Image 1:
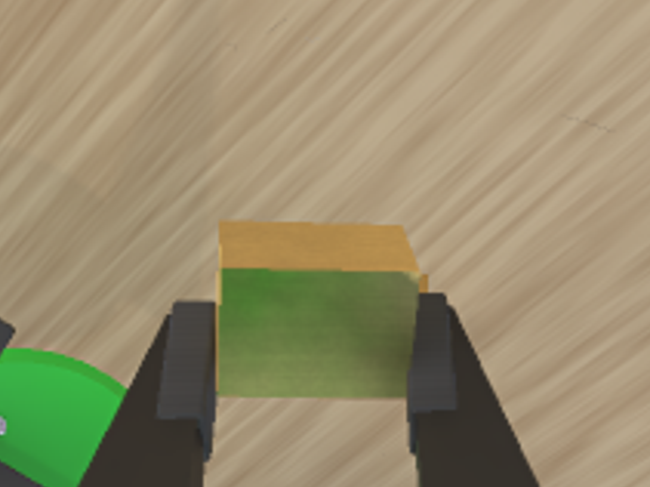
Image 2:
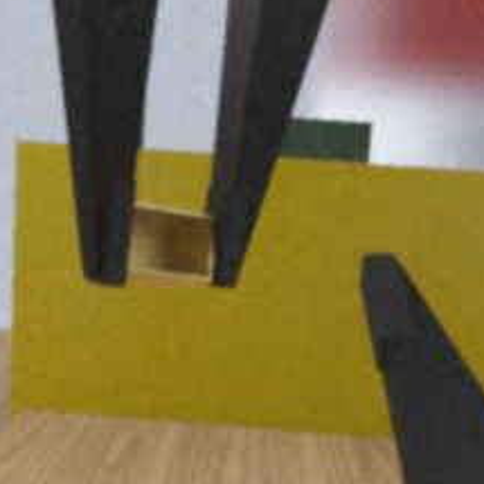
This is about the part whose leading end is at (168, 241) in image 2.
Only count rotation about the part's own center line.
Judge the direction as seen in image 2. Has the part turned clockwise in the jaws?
Yes
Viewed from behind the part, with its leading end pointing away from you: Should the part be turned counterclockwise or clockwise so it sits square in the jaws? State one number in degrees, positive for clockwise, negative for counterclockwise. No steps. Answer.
6
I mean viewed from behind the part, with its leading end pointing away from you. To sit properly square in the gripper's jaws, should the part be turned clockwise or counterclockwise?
Clockwise
